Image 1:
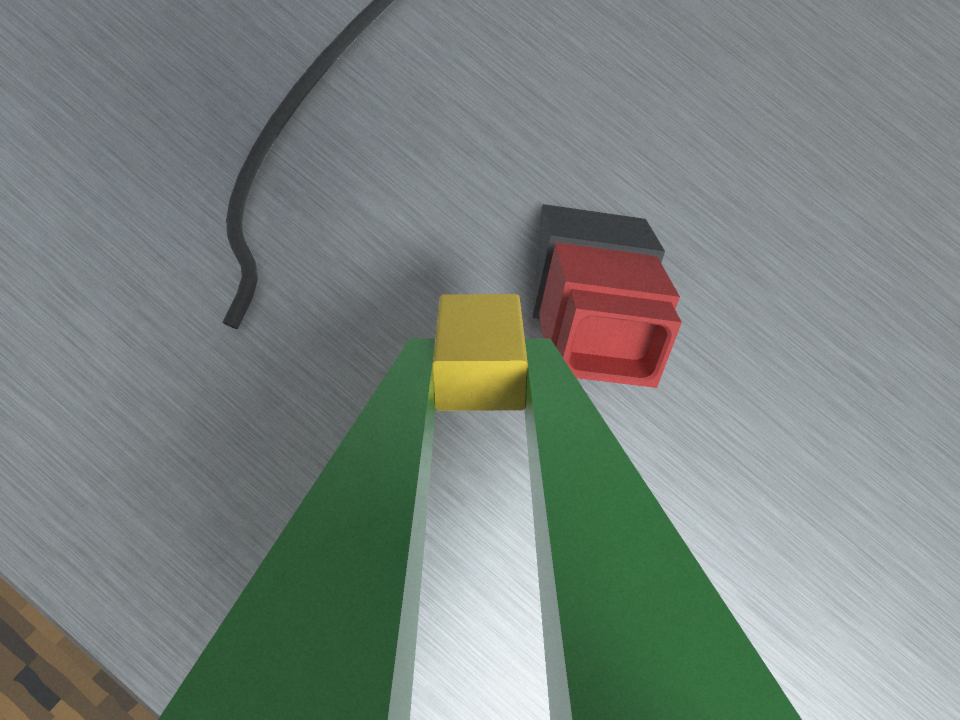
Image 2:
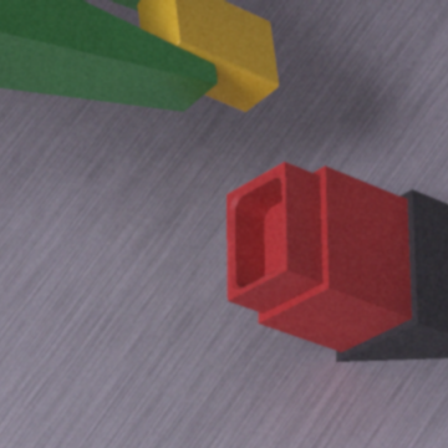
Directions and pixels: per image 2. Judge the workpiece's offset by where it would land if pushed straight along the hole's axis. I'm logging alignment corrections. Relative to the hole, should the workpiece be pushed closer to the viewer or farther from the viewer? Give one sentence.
It should be pushed closer to the viewer.
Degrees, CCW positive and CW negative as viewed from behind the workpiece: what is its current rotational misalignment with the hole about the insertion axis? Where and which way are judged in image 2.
8°
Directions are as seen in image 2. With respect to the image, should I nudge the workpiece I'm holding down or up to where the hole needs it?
down
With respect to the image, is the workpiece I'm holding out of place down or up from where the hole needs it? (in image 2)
up
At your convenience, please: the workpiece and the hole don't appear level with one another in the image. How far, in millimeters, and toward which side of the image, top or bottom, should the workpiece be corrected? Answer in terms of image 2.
Toward the bottom, 37.7 mm
